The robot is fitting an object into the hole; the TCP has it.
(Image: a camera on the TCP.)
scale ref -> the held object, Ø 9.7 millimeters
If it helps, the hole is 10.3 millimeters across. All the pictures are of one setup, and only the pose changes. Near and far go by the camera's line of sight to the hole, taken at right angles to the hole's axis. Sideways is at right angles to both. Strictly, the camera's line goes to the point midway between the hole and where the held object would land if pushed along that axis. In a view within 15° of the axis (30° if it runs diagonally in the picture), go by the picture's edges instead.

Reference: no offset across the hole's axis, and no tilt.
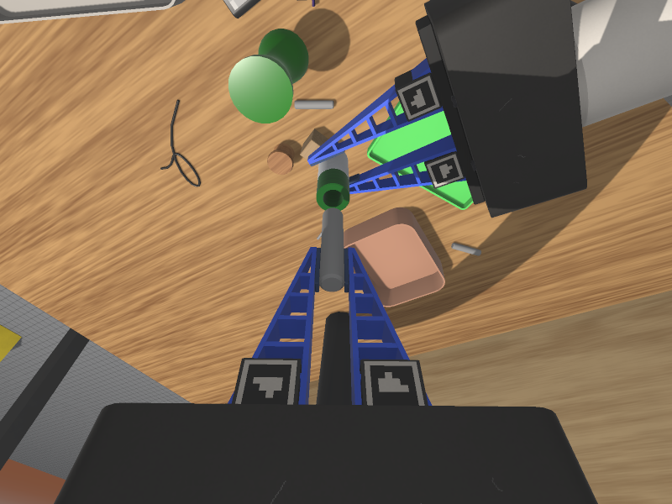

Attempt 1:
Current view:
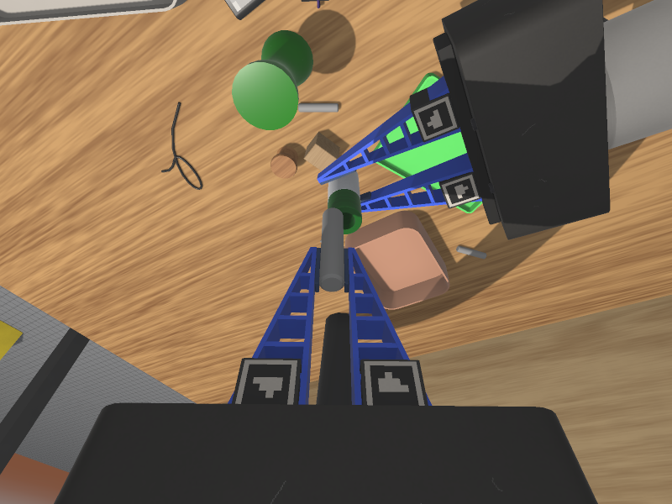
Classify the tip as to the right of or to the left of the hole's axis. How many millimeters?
left, 5.7 mm
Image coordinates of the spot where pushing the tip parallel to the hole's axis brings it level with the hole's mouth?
(332, 212)

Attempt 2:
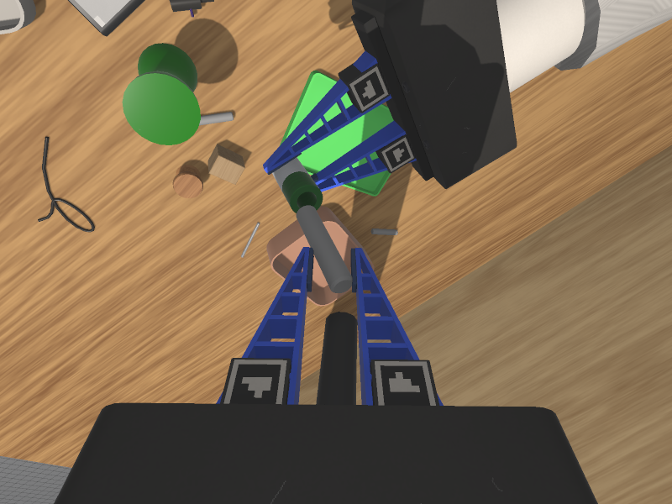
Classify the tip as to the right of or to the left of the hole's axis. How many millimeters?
left, 3.4 mm
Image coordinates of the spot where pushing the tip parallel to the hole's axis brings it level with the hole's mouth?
(297, 199)

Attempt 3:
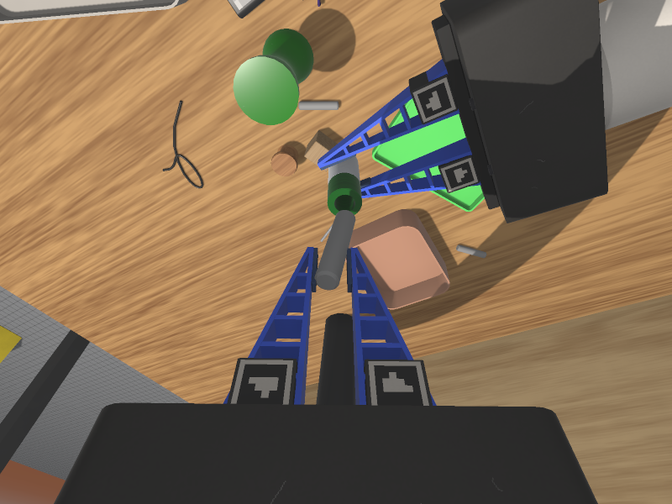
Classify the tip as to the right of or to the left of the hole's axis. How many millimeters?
right, 0.3 mm
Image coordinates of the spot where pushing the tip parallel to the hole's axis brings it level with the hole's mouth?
(345, 207)

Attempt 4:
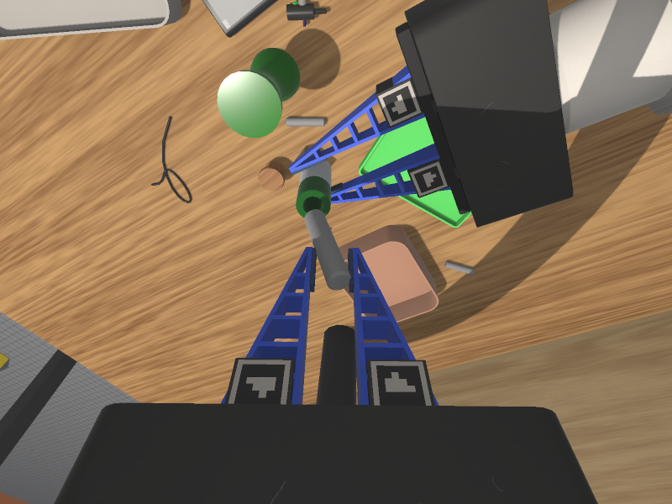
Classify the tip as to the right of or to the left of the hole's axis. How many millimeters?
right, 0.9 mm
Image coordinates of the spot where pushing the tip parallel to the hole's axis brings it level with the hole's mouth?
(314, 208)

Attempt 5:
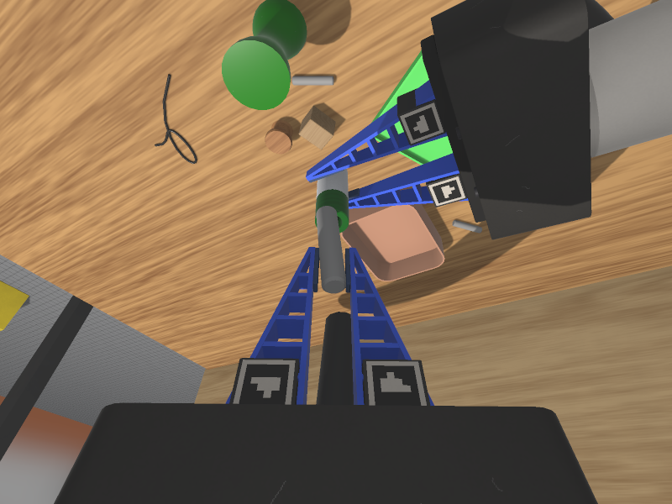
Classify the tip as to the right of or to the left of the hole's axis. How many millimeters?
left, 2.9 mm
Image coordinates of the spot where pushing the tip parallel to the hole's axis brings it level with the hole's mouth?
(326, 207)
